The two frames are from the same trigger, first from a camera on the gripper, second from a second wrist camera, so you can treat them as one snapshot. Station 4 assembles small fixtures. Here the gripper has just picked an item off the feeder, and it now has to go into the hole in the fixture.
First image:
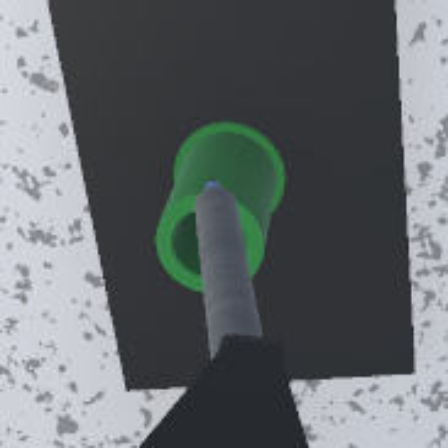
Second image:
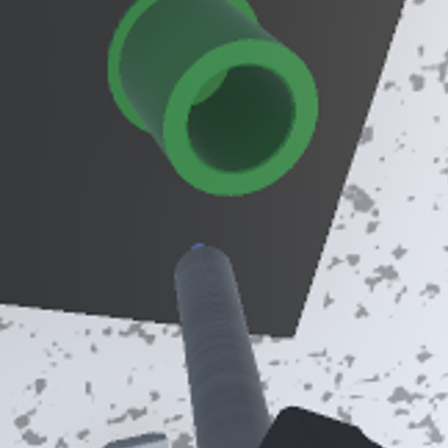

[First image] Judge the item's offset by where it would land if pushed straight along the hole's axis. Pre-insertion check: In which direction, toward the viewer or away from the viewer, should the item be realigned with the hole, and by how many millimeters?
Away from the viewer, 17.2 mm
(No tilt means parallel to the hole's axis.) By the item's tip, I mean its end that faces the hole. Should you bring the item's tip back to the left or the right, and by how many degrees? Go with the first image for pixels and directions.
The right, 9°
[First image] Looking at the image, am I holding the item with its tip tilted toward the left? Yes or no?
Yes
